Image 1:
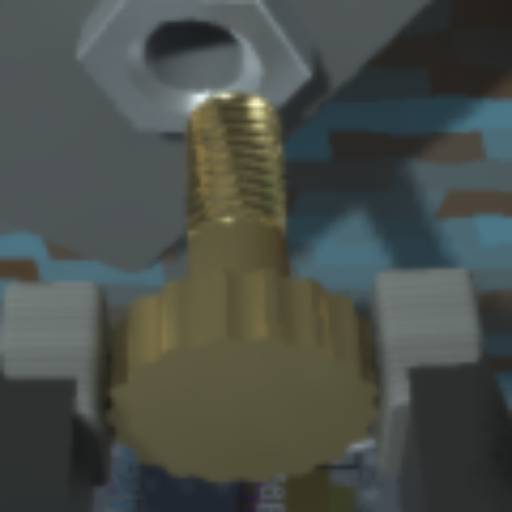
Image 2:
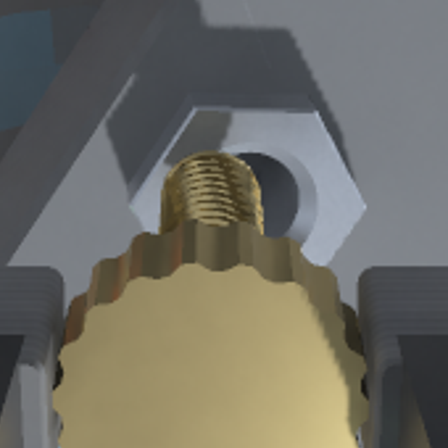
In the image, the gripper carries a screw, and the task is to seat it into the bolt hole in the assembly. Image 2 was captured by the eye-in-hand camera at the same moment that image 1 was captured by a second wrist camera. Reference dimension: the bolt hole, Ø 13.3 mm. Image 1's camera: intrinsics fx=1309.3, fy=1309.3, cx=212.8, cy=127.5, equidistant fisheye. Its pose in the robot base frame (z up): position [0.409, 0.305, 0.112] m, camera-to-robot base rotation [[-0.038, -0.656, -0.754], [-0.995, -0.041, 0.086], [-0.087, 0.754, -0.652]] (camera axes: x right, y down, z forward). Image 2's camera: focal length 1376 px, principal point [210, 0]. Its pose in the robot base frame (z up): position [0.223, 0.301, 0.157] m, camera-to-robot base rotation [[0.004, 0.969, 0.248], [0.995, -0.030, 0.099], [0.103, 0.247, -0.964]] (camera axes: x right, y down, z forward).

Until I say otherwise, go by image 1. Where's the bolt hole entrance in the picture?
[193, 69]
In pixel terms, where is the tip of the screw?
[233, 123]
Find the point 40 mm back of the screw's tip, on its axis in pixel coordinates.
[242, 393]
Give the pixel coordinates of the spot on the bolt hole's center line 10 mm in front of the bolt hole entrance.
[185, 129]
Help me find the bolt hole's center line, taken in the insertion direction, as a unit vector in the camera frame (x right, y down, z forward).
[0.09, -0.75, 0.65]
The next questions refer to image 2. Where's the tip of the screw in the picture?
[211, 193]
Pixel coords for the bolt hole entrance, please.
[249, 208]
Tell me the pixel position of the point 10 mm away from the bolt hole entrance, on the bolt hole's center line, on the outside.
[260, 241]
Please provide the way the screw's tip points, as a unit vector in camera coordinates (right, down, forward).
[0.00, -0.31, 0.95]
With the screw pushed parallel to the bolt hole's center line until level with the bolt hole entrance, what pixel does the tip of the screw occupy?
[206, 177]
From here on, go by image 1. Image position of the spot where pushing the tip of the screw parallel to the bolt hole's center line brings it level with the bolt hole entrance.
[236, 93]
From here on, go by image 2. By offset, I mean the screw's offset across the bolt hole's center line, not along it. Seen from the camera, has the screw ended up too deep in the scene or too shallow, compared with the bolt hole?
Too shallow
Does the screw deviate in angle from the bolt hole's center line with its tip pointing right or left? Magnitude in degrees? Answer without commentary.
Right, 7°
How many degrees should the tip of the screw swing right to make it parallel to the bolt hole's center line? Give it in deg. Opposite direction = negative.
-7
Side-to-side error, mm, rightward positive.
-4.0 mm
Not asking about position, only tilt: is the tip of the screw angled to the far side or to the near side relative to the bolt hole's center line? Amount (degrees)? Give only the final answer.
Near side, 2°
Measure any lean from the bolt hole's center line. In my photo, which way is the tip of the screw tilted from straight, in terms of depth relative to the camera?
Toward the camera
